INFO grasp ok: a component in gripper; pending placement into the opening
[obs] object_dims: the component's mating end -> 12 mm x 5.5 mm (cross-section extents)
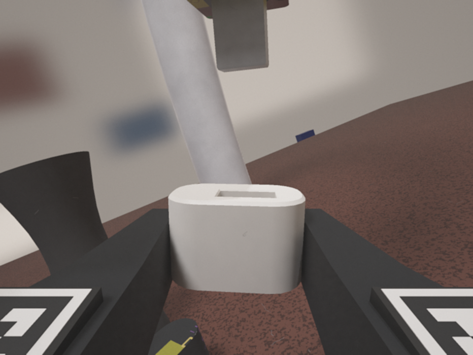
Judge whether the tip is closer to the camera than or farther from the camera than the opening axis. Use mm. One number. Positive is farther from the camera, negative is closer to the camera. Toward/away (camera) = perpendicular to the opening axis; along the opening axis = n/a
7.9
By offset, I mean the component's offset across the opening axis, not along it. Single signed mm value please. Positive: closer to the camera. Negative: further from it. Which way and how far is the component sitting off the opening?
-7.9
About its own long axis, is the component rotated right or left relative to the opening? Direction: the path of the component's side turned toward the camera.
left
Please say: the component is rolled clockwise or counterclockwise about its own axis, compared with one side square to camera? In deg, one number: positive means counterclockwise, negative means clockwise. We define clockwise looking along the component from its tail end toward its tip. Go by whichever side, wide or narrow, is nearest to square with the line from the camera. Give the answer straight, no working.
-12
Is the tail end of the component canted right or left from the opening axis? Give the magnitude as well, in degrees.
5° left
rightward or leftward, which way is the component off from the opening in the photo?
leftward
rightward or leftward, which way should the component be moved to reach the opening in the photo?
rightward
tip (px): (243, 68)
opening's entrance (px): (247, 193)
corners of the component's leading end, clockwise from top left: (218, 70), (264, 64), (267, 67), (224, 72)
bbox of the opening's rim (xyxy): [216, 189, 277, 197]
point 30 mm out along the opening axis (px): (249, 58)
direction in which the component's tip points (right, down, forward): [0.07, 0.97, 0.24]
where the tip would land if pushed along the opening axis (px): (242, 186)
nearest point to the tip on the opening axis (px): (249, 61)
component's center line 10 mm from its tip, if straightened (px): (244, 24)
